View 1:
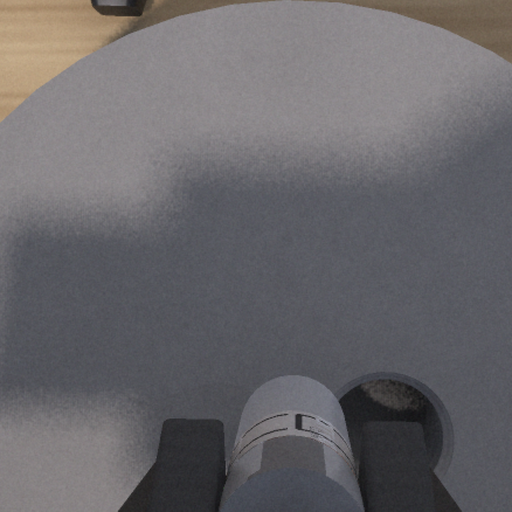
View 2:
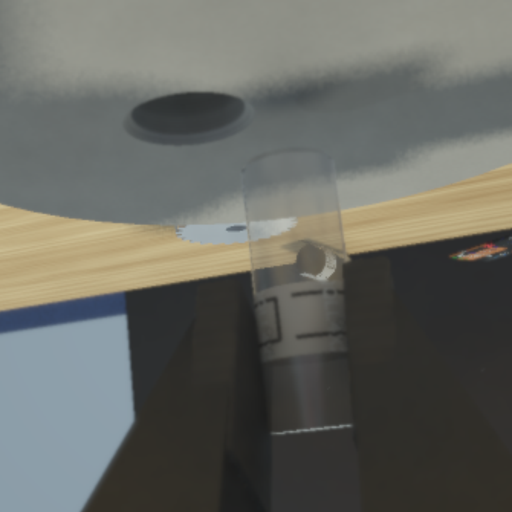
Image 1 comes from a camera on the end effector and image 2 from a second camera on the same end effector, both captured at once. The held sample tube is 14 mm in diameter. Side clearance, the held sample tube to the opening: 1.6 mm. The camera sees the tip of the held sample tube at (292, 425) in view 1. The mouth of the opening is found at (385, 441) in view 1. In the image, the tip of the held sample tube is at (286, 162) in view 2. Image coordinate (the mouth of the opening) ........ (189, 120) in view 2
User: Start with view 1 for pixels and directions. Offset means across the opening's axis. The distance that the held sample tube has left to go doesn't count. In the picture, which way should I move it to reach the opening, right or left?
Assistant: right
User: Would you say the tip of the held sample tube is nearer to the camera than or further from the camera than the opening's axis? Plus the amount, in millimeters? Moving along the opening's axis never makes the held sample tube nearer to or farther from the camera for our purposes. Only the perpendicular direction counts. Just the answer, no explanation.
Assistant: Nearer, 6.7 mm
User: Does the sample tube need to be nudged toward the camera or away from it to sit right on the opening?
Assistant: Away from it
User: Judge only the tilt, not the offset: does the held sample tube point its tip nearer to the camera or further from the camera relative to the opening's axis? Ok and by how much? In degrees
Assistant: 0 degrees
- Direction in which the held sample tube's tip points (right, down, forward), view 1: [0.00, 0.00, 1.00]
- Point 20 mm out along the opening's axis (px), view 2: (201, 248)
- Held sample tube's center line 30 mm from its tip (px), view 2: (310, 361)
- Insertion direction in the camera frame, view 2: [-0.10, -0.97, 0.20]
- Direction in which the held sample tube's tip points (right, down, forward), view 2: [-0.10, -0.97, 0.20]
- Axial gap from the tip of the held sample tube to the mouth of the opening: 7.9 mm
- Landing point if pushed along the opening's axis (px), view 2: (280, 113)
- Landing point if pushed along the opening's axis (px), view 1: (293, 410)
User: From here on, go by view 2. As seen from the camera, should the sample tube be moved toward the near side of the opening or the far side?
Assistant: near
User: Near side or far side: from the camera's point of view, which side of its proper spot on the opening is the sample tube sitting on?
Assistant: Far side
